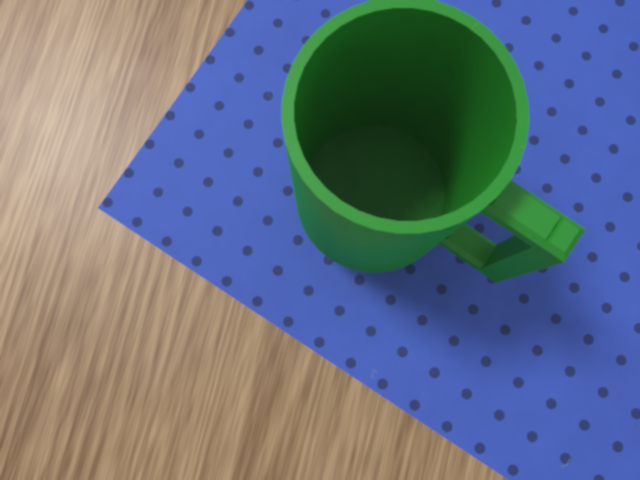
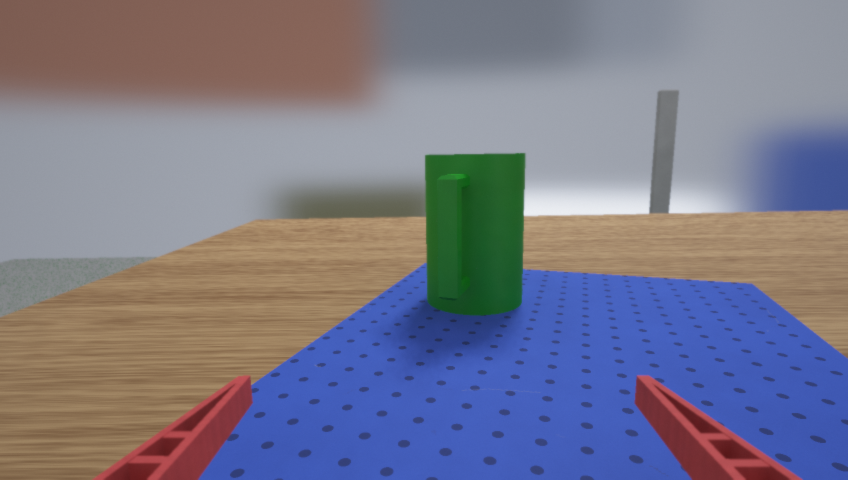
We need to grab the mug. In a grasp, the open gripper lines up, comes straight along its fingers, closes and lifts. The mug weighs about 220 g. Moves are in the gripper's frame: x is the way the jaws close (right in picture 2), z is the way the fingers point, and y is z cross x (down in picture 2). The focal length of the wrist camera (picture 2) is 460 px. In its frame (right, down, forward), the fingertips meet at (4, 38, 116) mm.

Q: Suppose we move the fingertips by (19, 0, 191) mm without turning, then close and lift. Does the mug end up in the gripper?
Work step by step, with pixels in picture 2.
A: Open fingertips: (394, 244) and (541, 243)
Their height above the table: 47 mm
Way in: clear.
The fingers overlap it by 34 mm from their tips.
Width at the pads: 11 mm
Once gripped, the pads press on it head-on.
Weight: about 220 g
Center of mass: (471, 238)
The pads can hold that.
Answer: Yes

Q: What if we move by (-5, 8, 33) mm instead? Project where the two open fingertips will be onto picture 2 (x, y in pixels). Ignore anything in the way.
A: (278, 362) and (574, 362)

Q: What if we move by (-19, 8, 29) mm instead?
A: (232, 365) and (535, 365)

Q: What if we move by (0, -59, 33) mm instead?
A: (276, 156) and (600, 151)
